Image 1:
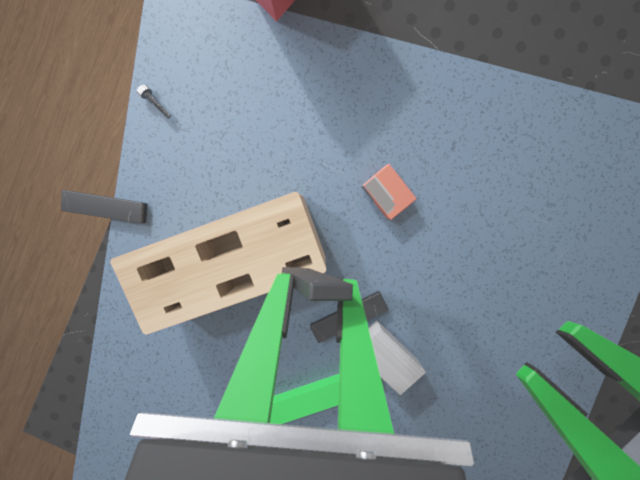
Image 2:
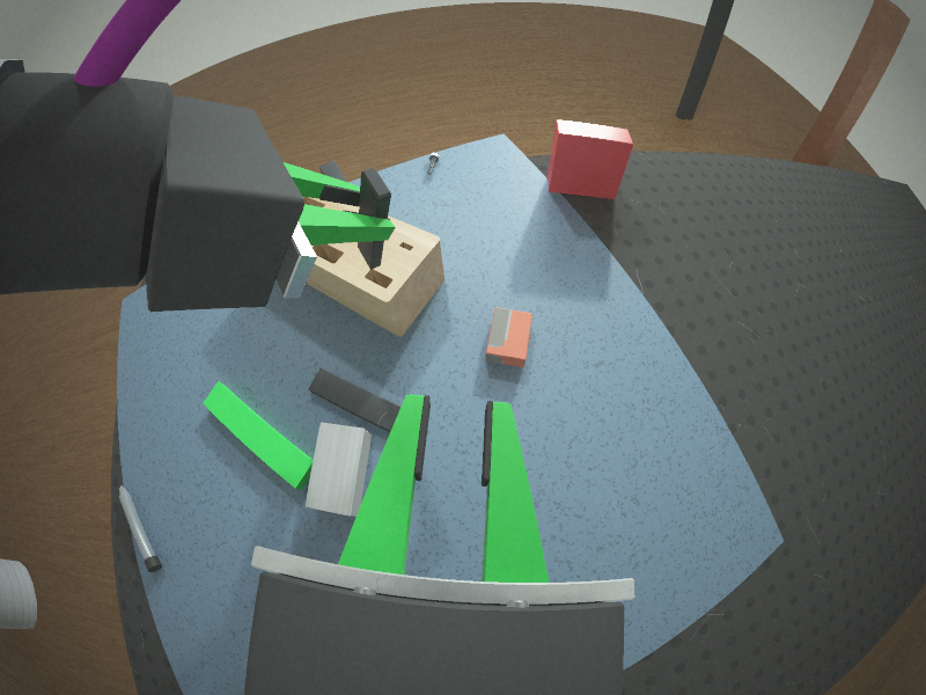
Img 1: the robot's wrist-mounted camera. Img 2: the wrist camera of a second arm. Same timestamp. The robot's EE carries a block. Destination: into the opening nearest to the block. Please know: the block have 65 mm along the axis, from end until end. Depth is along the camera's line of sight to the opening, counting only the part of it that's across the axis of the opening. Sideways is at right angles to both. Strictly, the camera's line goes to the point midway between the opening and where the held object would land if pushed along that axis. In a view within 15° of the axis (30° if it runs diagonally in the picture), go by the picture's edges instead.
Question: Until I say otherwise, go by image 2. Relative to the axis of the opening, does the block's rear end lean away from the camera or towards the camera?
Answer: Towards
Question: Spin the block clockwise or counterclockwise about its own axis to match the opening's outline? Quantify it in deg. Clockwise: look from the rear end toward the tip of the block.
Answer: Counterclockwise, 25°
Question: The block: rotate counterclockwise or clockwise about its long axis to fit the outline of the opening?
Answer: Counterclockwise
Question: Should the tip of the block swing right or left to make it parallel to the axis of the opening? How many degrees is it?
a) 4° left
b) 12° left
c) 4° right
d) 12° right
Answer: d
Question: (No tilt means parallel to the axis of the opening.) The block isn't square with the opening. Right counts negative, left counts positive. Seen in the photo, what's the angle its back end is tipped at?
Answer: -12°
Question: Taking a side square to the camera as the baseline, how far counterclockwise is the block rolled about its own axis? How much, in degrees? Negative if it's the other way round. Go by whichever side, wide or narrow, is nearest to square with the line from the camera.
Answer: +31
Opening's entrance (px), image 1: [298, 263]
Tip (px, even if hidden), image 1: [295, 272]
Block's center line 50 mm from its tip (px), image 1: [320, 286]
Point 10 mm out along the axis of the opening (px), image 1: [297, 267]
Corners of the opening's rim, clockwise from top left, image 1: [284, 262], [309, 254], [313, 264], [288, 273]
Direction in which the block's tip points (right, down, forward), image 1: [-0.29, 0.01, 0.96]
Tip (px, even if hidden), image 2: [369, 256]
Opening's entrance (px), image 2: [378, 278]
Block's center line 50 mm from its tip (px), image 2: [373, 202]
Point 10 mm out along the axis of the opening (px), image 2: [374, 268]
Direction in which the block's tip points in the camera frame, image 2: [-0.25, 0.27, 0.93]
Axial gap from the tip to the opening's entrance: 21.5 mm
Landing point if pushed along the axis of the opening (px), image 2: [377, 279]
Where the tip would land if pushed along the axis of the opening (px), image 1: [298, 264]
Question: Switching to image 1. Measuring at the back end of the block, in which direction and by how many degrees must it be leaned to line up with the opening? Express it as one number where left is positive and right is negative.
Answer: +17°
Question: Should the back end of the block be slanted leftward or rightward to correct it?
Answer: It should be slanted leftward.
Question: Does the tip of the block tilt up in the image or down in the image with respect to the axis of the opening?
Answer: Down
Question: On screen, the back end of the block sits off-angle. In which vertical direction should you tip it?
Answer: Down
